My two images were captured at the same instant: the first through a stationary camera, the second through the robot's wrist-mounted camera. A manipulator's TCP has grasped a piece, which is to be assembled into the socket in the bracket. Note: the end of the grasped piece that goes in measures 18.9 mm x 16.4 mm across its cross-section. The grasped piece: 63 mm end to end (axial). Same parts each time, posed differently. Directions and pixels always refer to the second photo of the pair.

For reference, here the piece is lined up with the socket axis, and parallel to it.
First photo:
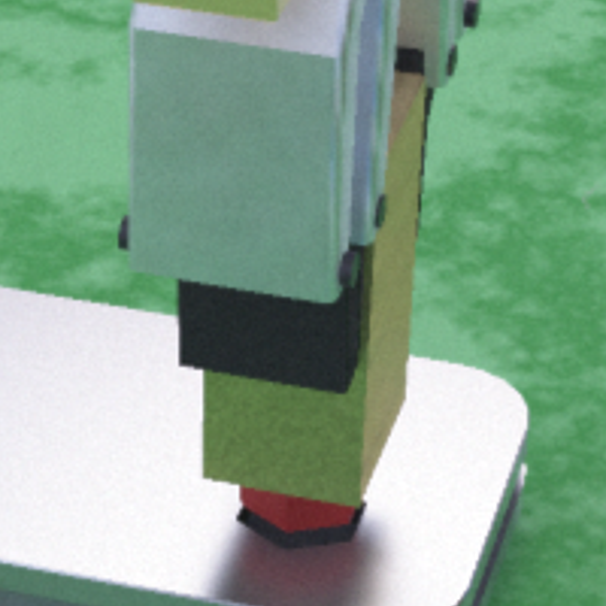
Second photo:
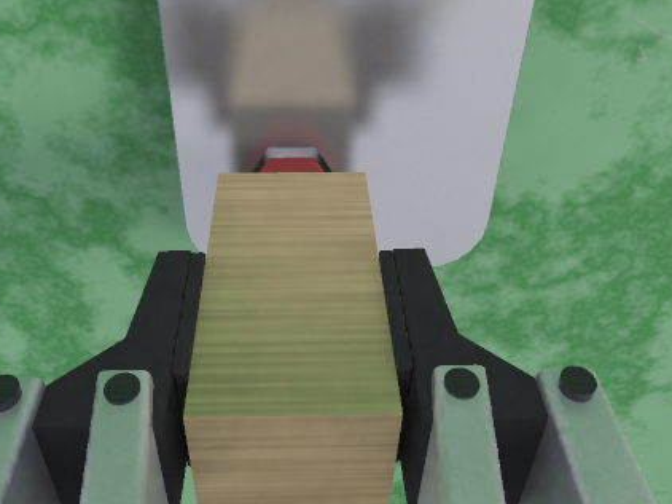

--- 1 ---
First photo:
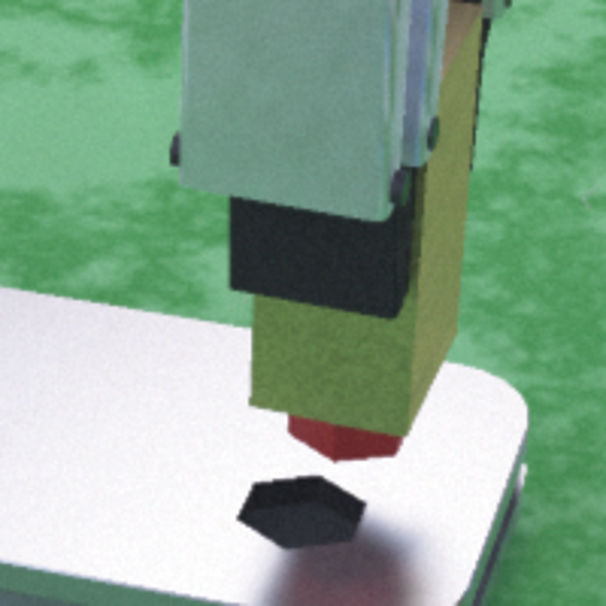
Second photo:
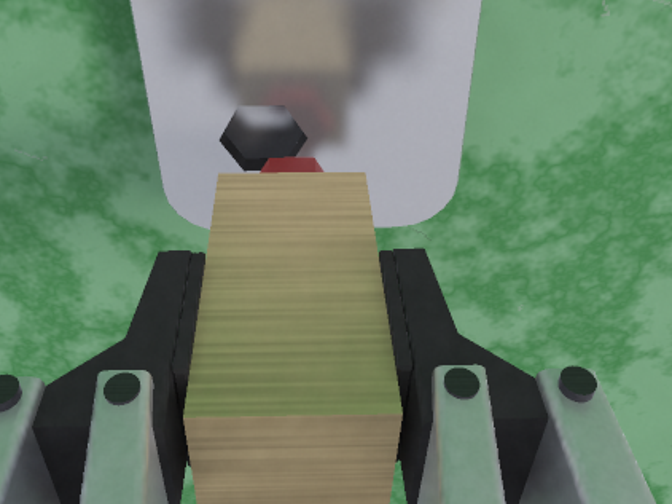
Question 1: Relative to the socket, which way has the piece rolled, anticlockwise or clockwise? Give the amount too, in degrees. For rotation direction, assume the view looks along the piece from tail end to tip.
Clockwise, 2°
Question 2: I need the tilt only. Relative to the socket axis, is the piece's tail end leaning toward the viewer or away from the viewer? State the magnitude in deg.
0°
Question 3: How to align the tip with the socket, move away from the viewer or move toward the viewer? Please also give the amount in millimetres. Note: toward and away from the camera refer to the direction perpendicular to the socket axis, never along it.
Toward, 4.7 mm
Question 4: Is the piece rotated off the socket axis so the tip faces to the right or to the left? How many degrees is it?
Left, 1°
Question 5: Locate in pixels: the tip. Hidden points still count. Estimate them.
(292, 187)
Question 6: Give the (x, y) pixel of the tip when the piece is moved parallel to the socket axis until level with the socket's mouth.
(292, 157)
